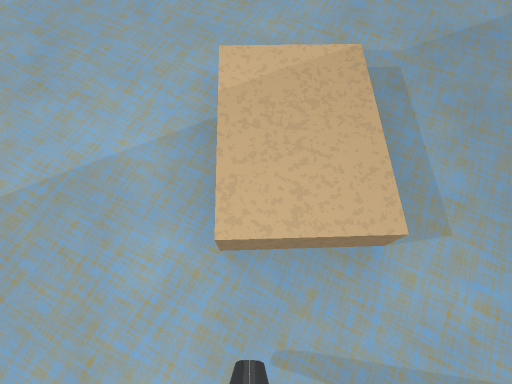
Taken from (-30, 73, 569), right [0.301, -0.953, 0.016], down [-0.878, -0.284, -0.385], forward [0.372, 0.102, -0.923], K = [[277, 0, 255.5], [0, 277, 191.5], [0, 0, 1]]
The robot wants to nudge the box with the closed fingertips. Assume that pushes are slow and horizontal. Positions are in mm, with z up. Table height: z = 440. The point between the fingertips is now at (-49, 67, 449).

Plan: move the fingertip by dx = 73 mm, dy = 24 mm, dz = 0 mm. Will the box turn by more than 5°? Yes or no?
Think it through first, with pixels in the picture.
The push goes from (249, 365) to (249, 177).
In the picture, it goes mostly up.
The center of mass is at (296, 139).
The push's line passes left of the center of mass.
Pushing up, left of the center of mass, turns it clockwise.
Answer: Yes

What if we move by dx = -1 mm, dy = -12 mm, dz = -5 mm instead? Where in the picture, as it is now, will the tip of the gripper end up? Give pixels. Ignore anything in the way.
(279, 376)
